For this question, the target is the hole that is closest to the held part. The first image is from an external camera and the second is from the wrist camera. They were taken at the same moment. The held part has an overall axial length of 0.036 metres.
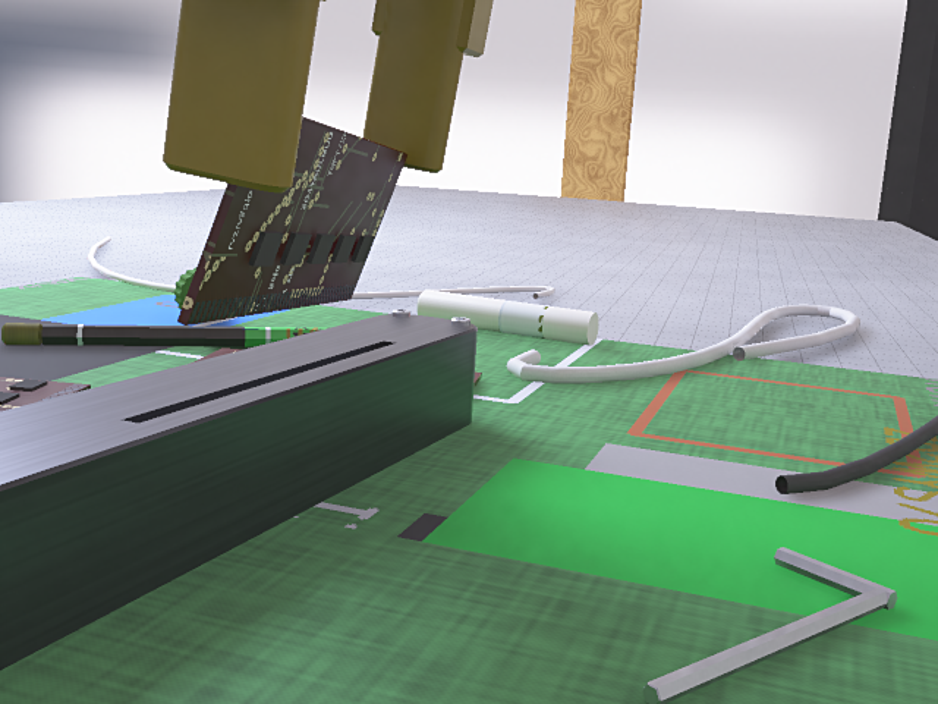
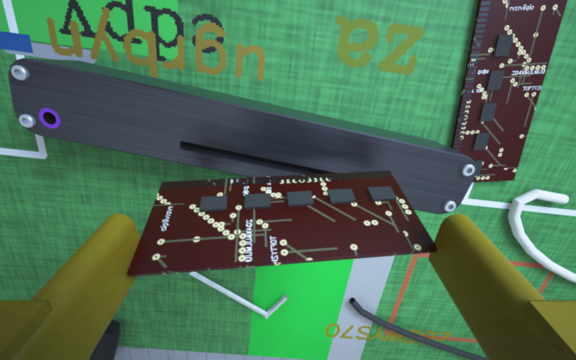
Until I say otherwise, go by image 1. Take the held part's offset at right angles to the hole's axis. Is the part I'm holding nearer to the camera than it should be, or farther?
It's nearer than it should be.

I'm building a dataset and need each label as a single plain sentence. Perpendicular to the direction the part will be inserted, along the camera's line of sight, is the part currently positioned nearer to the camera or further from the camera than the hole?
It is positioned nearer to the camera.

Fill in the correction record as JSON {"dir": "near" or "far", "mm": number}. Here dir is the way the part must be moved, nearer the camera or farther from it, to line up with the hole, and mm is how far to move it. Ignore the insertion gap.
{"dir": "far", "mm": 1.3}

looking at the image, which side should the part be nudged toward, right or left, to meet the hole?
right

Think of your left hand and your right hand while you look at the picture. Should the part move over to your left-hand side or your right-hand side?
It should move over to the right-hand side.

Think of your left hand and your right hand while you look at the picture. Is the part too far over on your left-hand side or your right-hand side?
It's too far over on the left-hand side.

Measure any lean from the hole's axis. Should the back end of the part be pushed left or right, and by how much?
Left, 19°

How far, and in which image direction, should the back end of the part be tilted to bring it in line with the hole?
19° to the left

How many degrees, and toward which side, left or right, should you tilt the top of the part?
19 degrees, left
